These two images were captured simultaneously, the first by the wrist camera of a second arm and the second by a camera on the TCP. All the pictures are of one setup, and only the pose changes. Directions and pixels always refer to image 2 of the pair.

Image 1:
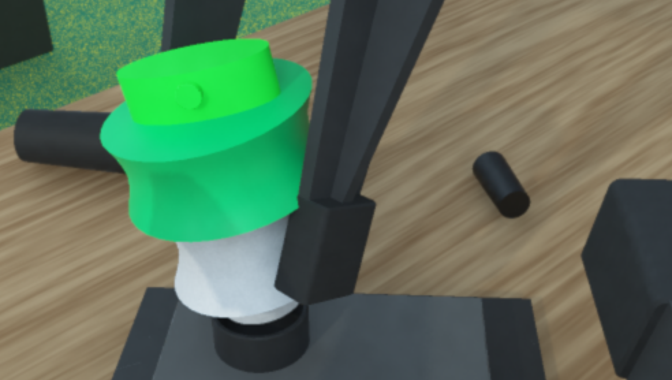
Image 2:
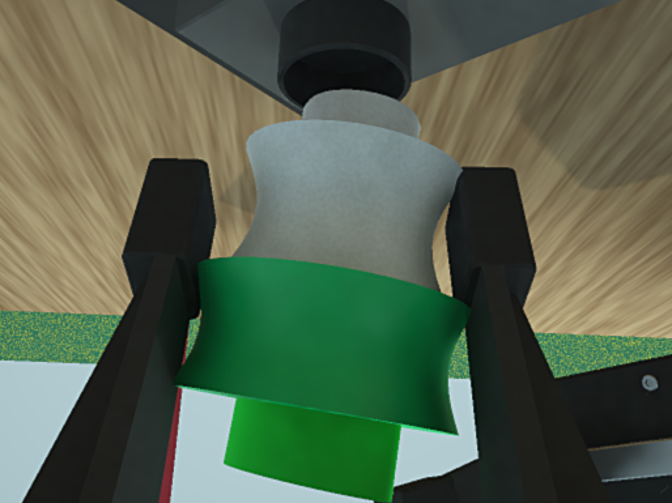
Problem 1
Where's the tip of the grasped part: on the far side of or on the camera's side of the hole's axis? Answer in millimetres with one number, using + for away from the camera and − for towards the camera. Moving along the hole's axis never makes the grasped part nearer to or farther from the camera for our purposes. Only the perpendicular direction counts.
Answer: 1.4
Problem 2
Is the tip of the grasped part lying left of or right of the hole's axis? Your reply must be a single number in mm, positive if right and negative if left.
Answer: 3.5
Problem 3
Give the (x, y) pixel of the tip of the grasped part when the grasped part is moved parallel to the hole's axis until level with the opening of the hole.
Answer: x=362, y=89
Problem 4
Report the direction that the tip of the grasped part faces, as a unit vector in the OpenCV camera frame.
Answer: [0.17, -0.95, 0.28]

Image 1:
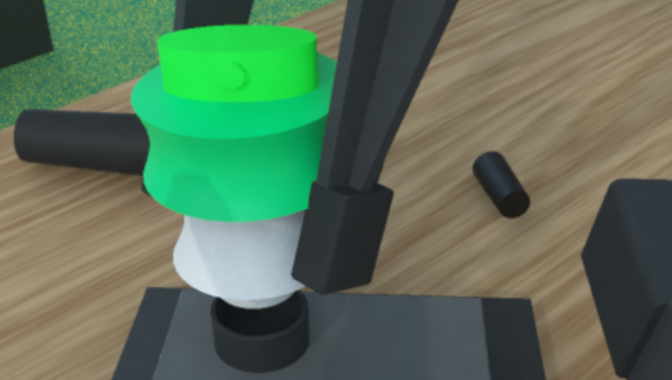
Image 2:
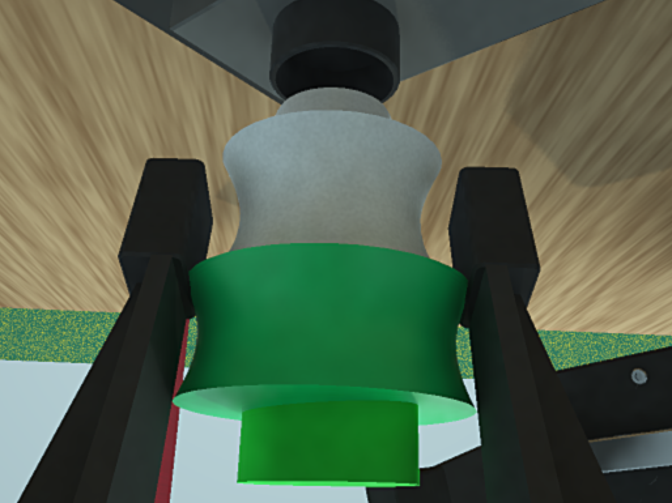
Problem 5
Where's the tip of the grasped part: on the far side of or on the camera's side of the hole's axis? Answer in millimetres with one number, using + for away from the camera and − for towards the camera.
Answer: 0.0
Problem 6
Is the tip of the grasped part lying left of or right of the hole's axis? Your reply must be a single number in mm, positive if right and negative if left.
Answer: 0.0
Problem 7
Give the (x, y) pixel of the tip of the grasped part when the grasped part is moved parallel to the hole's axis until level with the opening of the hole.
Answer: x=334, y=82
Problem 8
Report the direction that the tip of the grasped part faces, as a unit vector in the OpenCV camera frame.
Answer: [0.03, -0.92, 0.39]
